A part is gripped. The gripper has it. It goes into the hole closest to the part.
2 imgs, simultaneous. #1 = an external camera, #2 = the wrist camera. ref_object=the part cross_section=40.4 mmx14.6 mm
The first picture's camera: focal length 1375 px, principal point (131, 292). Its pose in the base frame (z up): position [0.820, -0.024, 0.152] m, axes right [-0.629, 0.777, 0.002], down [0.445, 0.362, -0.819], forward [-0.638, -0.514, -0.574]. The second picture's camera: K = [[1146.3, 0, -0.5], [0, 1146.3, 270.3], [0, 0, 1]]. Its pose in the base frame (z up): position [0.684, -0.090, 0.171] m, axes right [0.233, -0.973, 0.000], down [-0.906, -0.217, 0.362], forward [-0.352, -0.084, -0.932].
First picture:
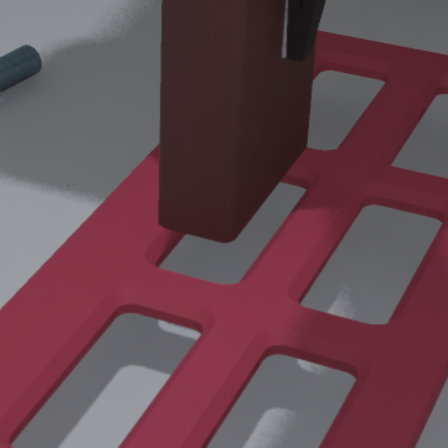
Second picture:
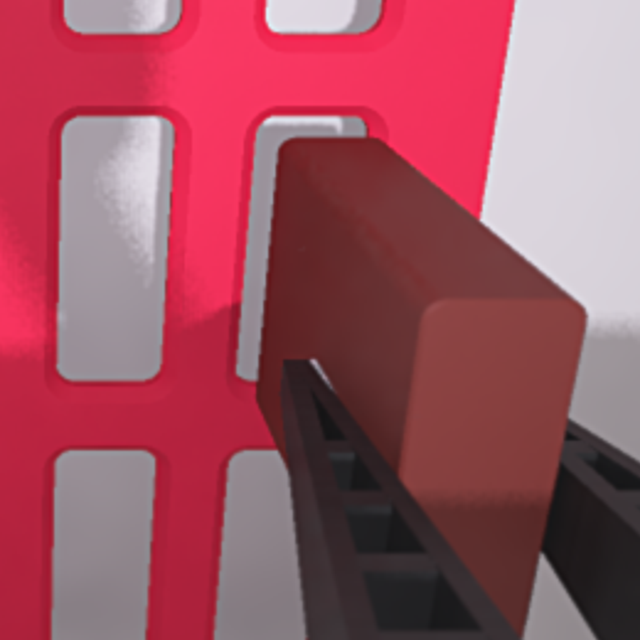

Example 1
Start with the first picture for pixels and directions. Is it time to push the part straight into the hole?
Yes. It's lined up and straight, so guide it straight in.

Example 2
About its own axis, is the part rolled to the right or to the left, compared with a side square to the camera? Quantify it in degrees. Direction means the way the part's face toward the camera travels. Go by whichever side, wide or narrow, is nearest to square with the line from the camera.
20° left
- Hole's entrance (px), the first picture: (236, 213)
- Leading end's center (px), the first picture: (235, 183)
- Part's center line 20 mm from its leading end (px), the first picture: (241, 85)
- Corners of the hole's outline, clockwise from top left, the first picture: (238, 155), (313, 172), (233, 280), (150, 258)
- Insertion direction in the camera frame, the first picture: [0.00, 0.82, 0.57]
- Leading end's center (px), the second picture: (317, 278)
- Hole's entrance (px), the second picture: (303, 262)
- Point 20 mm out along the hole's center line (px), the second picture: (342, 317)
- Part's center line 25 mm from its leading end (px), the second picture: (372, 356)
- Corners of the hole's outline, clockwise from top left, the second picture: (260, 119), (376, 119), (343, 392), (237, 392)
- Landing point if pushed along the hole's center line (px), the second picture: (306, 262)
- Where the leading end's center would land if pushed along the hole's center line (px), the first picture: (234, 213)
